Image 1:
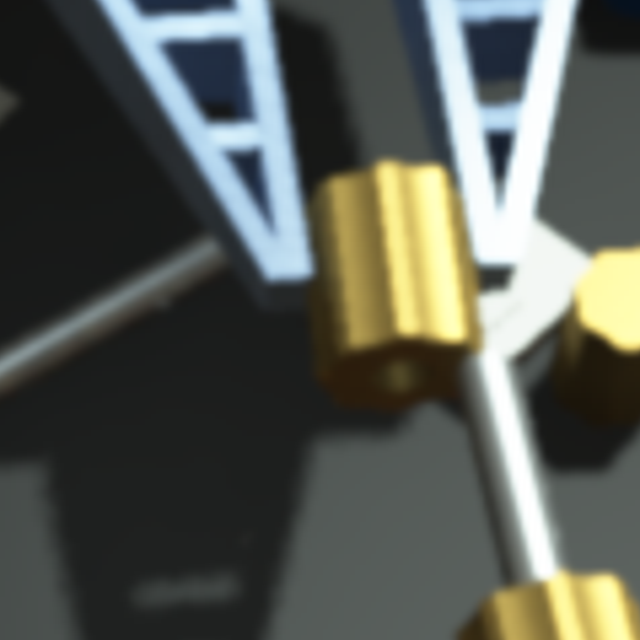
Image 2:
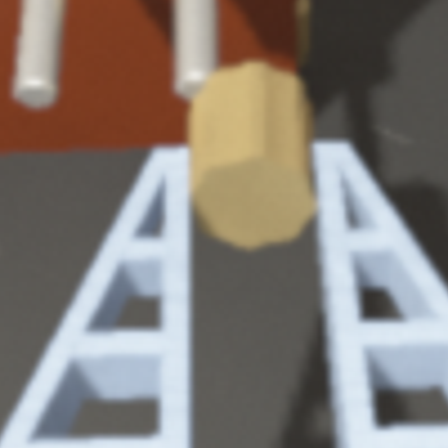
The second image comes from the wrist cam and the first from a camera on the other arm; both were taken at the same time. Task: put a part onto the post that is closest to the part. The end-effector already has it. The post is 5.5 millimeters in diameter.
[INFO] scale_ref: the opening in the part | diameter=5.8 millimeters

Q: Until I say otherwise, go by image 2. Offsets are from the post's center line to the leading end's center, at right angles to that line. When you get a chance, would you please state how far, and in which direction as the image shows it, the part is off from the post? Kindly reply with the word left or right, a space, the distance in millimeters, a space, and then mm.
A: right 7.0 mm
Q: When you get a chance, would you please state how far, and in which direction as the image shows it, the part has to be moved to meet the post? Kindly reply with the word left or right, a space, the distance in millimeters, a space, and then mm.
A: left 7.0 mm
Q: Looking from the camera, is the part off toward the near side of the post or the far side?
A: Far side
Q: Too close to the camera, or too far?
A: Too far.
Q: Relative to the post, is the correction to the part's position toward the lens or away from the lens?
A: Toward the lens
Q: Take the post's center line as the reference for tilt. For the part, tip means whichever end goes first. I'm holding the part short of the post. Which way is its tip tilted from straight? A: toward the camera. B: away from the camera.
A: B
